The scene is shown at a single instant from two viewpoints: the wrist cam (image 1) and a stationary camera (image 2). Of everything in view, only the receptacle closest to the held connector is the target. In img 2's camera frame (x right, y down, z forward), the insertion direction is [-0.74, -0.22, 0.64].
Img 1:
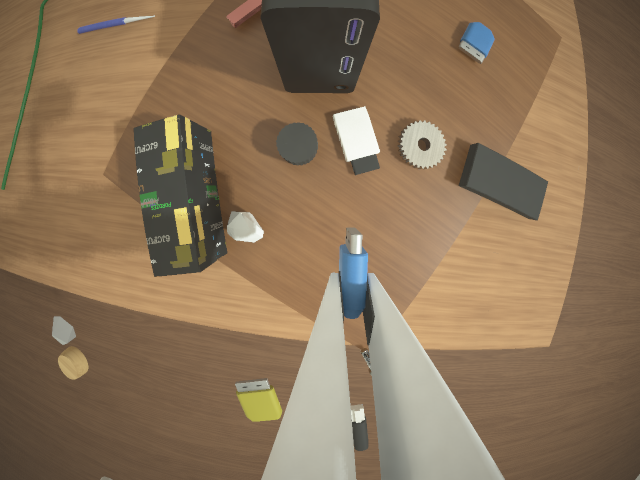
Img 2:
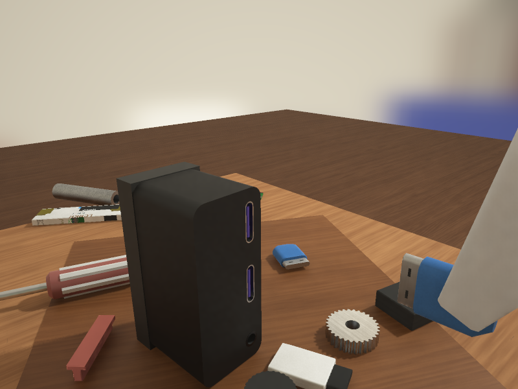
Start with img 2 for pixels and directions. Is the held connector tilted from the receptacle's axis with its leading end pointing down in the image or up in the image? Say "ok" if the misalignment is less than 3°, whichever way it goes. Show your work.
Leading end at (402,278)
10 mm back along its center line: (425,286)
If it were straight, that would be at (425,286)
The difference has a component of 0.0 px down in the image
At about 2.48 px/mm, that's 0.0 / 2.48 = 0.0 mm
Its rear end leans asin(0.0 / 10) = 0° that way
So: ok

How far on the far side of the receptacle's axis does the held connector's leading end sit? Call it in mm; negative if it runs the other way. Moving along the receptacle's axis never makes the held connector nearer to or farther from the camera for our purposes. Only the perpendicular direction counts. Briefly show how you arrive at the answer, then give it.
Img 2: leading end at (402,278), receptacle at (249,222)
Img 1: leading end at (353,230), receptacle at (353,32)
Let g be the gap along the axis, d the offset away from img 2's camera, and s the offset downward in img 2
s ≈ -0.1 mm
In img 2 it looks 68.3 mm out along the axis: 0.77 g + 0.64 d = 68.3
In img 1 it looks 0.0 mm across the axis (right is positive): 0.79 d - 0.61 s = 0.0
Solving: g = 88.8 mm, d = -0.1 mm
So: -0.1
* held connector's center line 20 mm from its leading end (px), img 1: (352,276)
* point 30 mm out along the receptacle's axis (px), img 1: (354,92)
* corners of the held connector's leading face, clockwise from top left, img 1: (345,227), (356,227), (363,234), (350,234)
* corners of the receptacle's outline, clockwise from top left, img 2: (245,204), (252,201), (252,239), (246,242)
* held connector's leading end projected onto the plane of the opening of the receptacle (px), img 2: (249,222)
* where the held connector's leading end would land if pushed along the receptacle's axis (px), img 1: (353,32)

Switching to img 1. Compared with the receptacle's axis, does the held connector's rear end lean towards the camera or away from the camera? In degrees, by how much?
0°
